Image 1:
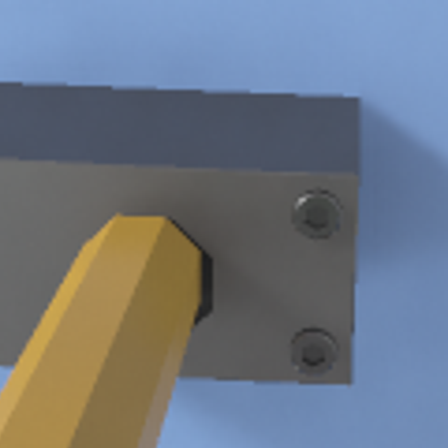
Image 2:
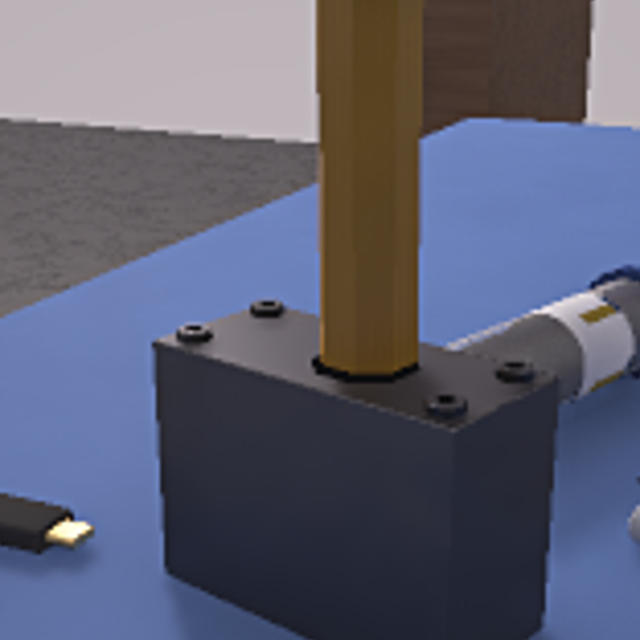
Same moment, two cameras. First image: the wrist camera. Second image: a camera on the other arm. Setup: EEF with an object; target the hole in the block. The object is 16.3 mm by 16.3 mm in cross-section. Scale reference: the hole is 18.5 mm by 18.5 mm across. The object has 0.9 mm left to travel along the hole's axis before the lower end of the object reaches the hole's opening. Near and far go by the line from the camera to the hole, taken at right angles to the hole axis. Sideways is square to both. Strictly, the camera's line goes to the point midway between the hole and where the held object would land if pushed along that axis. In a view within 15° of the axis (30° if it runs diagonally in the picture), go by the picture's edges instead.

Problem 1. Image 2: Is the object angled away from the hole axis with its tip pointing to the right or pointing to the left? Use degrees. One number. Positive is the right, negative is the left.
0

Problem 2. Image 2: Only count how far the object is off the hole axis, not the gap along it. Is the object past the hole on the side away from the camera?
Yes

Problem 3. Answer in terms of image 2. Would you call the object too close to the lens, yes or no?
No
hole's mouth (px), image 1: [147, 281]
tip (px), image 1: [141, 272]
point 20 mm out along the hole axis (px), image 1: [123, 335]
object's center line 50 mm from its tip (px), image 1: [71, 437]
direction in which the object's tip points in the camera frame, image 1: [-0.04, -0.21, 0.98]
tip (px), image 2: [368, 356]
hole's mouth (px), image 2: [365, 364]
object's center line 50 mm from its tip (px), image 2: [368, 66]
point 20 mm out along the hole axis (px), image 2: [366, 253]
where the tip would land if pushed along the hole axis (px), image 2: [368, 361]
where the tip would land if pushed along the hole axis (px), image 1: [142, 270]

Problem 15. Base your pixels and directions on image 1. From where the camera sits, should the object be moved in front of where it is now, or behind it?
behind

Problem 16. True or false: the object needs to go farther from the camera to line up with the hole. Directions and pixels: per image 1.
True

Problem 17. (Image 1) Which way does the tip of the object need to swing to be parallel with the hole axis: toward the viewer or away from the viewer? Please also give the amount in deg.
away, 1 degree
